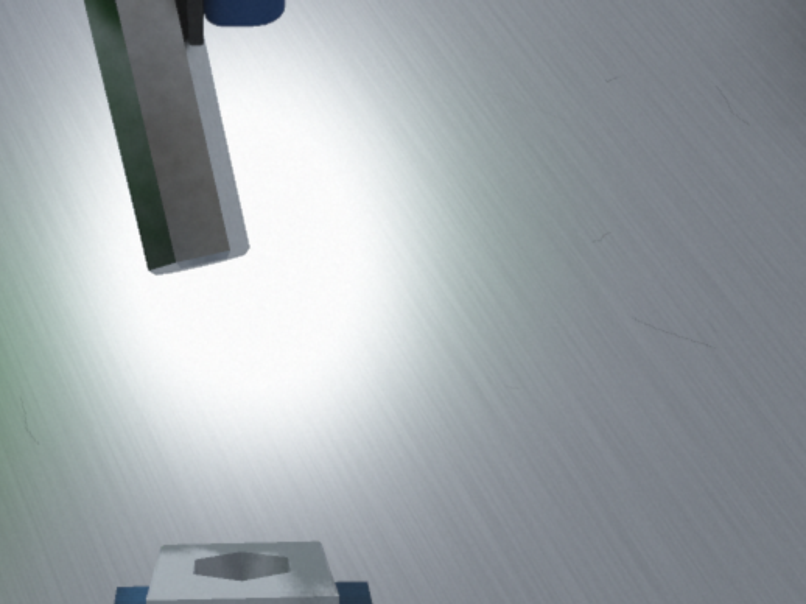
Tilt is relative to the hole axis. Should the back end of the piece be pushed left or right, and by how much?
Right, 11.3°
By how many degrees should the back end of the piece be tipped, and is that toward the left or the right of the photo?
11.3°, toward the right.
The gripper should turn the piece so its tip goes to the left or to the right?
So the tip goes to the left.
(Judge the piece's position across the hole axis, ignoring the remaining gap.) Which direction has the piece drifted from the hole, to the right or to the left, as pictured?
It has drifted to the left.
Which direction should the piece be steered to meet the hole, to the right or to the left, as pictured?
It should be steered to the right.
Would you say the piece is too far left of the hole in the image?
Yes
